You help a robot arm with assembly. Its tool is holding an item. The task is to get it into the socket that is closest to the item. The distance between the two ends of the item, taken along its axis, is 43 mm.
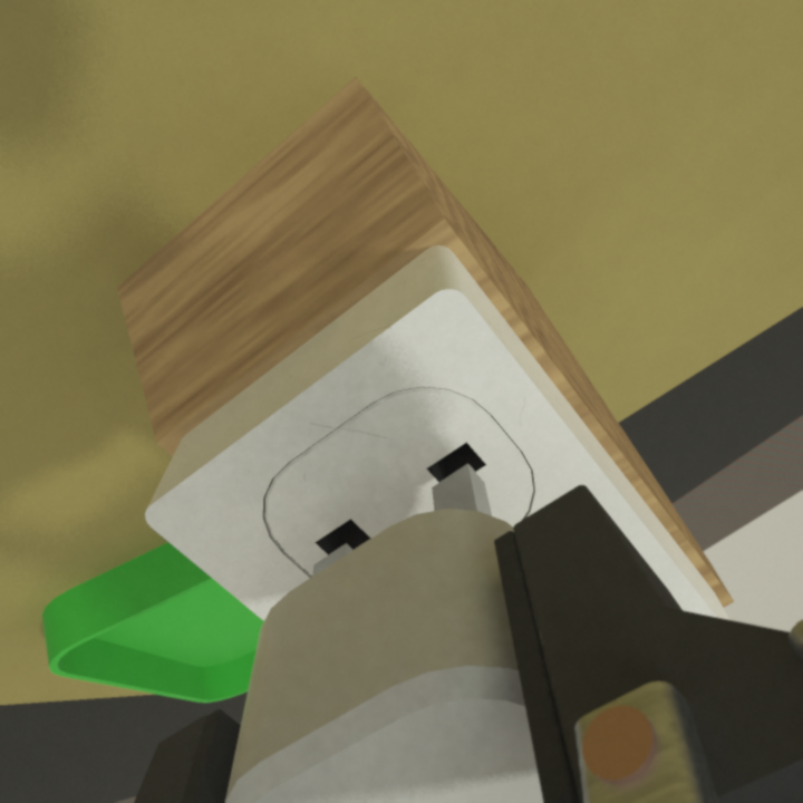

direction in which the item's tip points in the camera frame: [-0.02, -0.46, 0.89]
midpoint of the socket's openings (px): (398, 504)
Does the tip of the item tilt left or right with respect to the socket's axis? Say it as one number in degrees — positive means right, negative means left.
0
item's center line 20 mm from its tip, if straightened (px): (398, 625)
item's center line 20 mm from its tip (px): (399, 624)
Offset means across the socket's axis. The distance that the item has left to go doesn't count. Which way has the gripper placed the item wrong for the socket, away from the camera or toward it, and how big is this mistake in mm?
Toward the camera, 0.9 mm.
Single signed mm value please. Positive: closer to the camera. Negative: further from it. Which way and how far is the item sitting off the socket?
0.9
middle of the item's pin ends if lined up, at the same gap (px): (398, 527)
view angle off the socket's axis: 36 degrees
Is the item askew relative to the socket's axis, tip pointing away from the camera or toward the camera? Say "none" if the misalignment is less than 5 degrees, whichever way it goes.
none
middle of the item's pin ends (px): (396, 522)
